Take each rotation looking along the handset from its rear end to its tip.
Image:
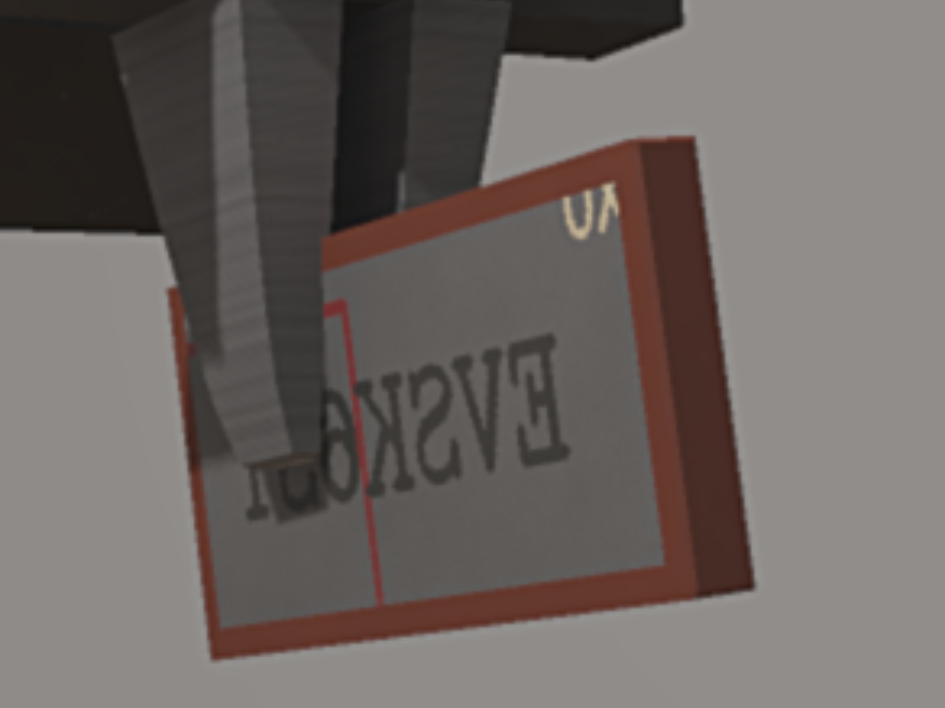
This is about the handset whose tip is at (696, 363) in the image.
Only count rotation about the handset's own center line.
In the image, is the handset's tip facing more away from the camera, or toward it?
toward

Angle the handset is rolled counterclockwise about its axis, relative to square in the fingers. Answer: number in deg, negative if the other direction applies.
-5
